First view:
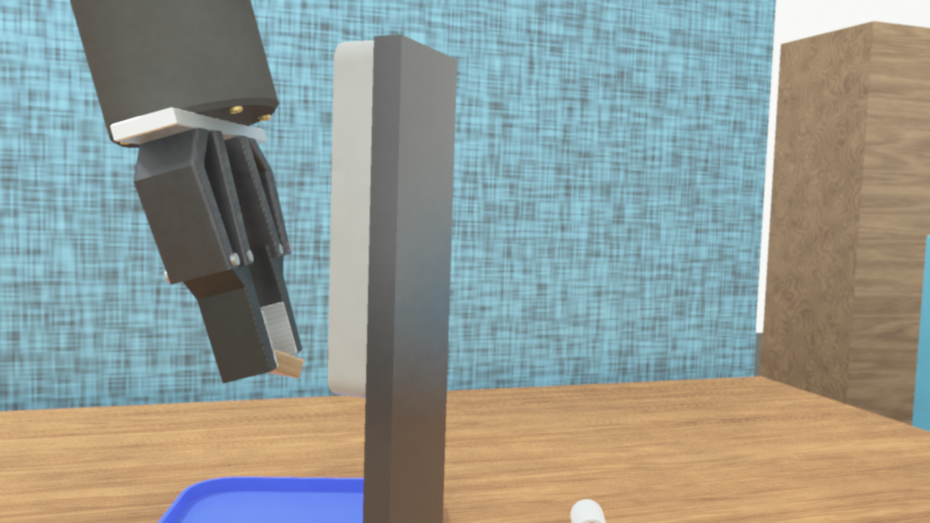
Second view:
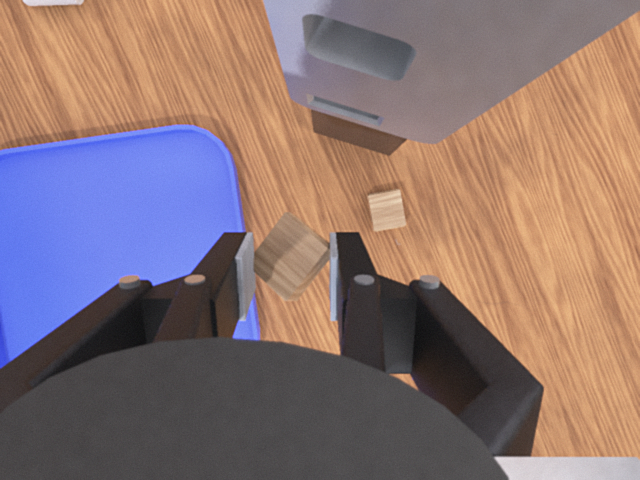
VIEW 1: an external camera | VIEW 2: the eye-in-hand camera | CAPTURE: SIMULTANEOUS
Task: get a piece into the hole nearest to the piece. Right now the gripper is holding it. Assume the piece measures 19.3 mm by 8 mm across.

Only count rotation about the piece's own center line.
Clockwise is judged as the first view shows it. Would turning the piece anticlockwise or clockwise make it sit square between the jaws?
anticlockwise
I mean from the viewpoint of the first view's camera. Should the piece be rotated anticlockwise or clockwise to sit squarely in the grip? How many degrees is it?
26 degrees anticlockwise
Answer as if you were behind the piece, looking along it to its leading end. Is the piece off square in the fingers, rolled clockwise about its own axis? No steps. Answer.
no
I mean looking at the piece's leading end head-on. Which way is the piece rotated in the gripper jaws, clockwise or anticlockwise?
clockwise
